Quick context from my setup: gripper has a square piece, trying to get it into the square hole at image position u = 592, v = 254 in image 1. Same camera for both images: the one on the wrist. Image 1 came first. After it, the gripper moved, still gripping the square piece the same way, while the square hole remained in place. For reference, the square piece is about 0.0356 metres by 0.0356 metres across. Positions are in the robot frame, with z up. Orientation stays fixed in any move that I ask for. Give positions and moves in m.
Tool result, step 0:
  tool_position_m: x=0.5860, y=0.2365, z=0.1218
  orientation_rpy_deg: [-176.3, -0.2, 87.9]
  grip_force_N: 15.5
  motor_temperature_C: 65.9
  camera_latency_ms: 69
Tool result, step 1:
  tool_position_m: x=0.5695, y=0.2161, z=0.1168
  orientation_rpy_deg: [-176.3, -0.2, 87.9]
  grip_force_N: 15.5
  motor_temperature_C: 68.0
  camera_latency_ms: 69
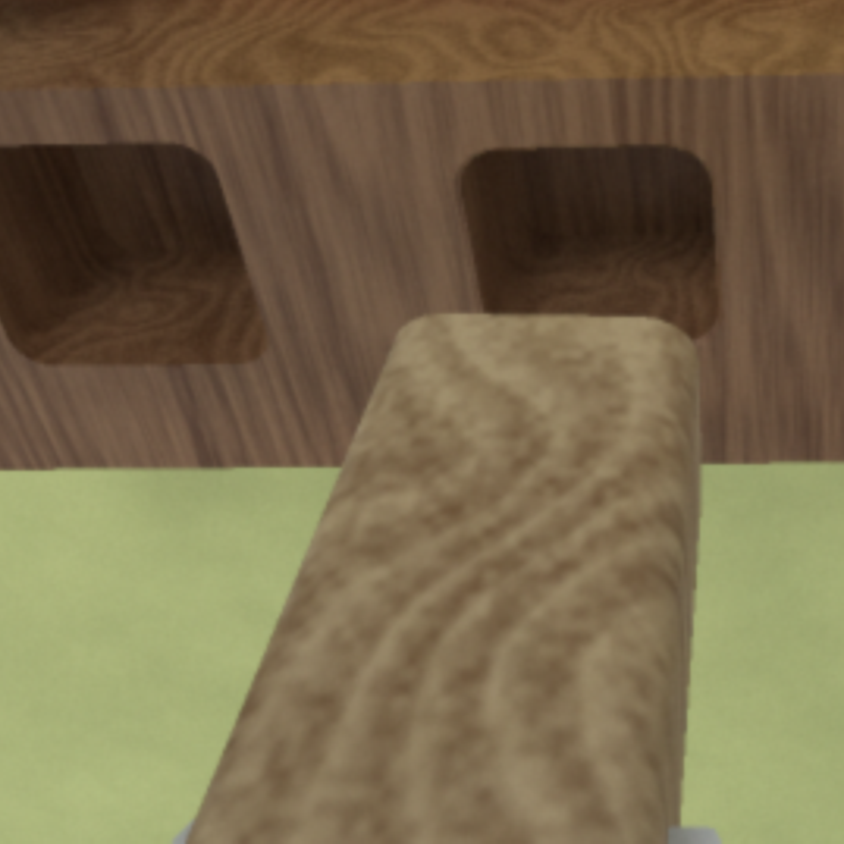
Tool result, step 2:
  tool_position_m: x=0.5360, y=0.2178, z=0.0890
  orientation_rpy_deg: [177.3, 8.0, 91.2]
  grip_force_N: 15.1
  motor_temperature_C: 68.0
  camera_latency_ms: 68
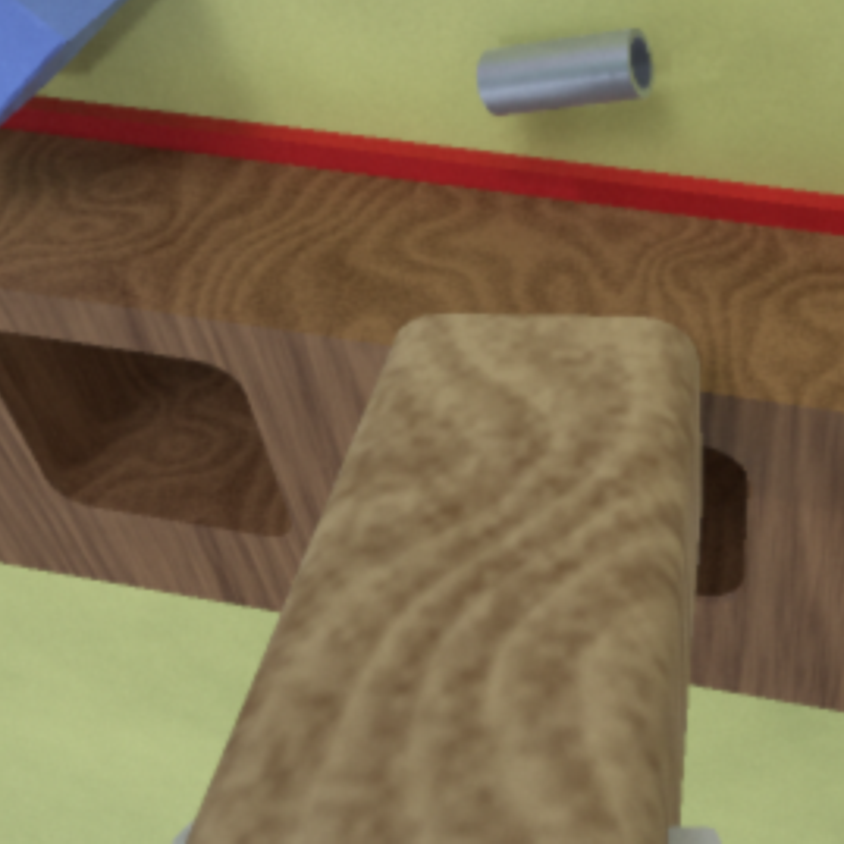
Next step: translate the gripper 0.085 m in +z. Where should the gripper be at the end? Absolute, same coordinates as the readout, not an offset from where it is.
x=0.5360, y=0.2178, z=0.1740

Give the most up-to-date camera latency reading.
68 ms

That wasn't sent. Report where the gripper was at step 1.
x=0.5695, y=0.2161, z=0.1168
